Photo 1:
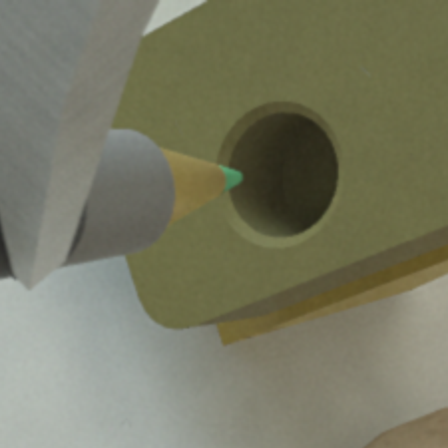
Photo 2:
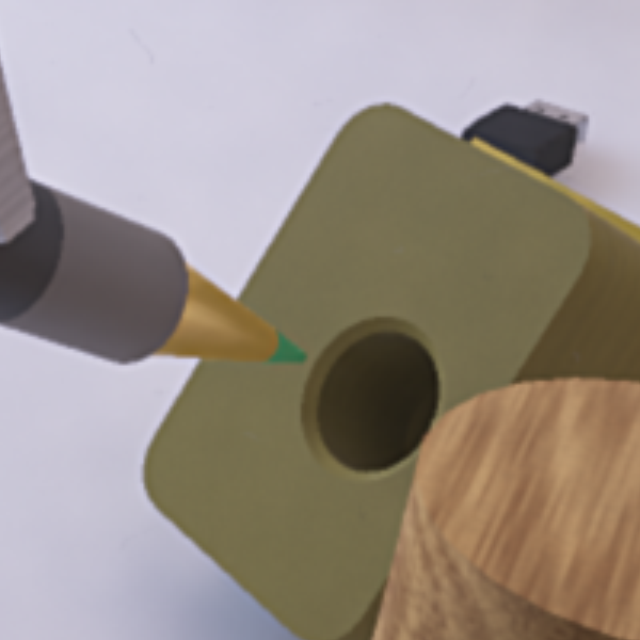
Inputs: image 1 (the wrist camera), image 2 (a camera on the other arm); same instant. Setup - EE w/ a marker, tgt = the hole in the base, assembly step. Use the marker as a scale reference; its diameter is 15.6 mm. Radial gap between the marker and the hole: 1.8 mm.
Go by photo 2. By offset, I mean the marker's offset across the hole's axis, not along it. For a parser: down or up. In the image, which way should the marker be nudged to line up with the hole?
down
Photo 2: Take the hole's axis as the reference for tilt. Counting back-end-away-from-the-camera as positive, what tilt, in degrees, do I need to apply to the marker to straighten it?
3 degrees
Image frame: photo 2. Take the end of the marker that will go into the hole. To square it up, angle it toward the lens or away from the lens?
Toward the lens
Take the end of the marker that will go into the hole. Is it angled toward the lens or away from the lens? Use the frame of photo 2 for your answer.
Away from the lens
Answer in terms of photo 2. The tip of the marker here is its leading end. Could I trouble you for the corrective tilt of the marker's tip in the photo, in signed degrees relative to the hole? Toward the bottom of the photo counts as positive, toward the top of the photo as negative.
+3°
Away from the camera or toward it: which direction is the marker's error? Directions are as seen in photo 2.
Toward the camera.
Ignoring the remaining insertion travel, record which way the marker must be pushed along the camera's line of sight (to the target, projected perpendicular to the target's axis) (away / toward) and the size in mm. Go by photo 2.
Away, 1.2 mm
